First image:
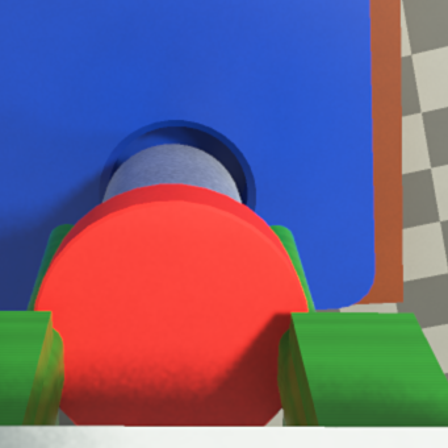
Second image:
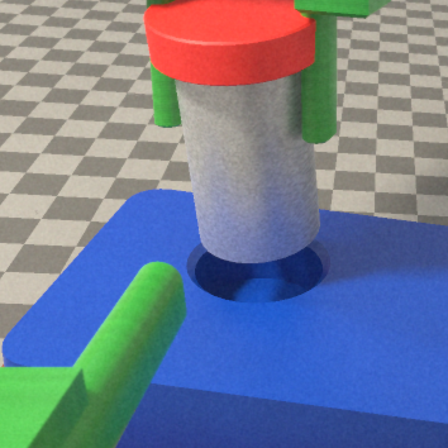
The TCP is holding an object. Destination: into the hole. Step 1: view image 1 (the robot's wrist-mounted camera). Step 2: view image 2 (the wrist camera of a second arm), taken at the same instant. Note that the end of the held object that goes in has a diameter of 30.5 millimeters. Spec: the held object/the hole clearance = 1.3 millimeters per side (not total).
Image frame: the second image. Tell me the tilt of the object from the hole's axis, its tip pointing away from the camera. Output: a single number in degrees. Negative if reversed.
+3
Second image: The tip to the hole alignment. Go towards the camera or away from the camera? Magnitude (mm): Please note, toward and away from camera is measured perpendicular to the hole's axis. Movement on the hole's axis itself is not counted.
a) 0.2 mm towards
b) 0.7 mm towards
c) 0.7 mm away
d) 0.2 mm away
c
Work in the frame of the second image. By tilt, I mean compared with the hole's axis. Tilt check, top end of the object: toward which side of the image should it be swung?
Right
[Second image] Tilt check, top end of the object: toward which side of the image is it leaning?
Left
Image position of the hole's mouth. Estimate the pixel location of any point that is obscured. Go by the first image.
[177, 196]
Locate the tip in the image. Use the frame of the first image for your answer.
[171, 211]
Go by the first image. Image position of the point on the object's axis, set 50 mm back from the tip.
[171, 306]
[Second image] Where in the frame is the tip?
[260, 227]
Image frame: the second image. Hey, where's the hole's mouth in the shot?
[259, 261]
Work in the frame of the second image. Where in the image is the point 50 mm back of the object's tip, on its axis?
[239, 50]
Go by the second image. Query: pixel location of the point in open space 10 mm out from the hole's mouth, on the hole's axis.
[260, 229]
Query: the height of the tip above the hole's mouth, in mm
11.0 mm
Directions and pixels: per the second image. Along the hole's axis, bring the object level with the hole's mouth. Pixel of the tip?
[260, 263]
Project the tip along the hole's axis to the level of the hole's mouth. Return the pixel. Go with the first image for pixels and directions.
[175, 194]
